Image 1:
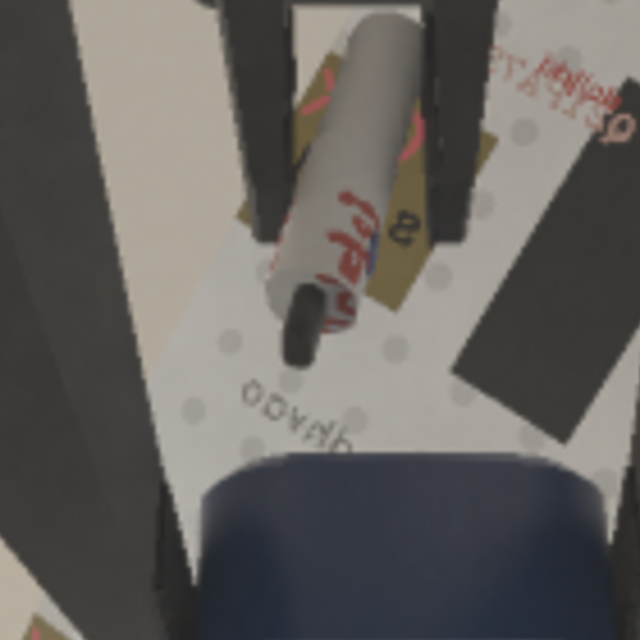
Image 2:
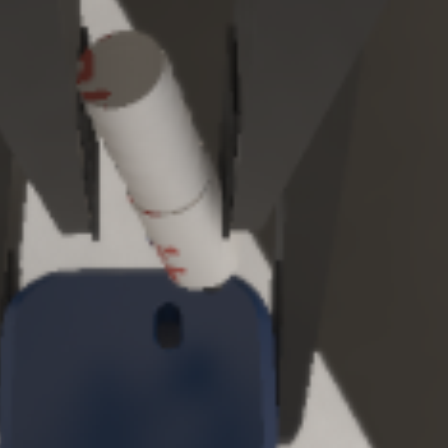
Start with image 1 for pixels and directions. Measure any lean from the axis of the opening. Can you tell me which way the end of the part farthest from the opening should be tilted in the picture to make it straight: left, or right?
Left
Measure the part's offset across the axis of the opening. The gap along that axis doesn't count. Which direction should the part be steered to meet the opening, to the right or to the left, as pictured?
It should be steered to the right.
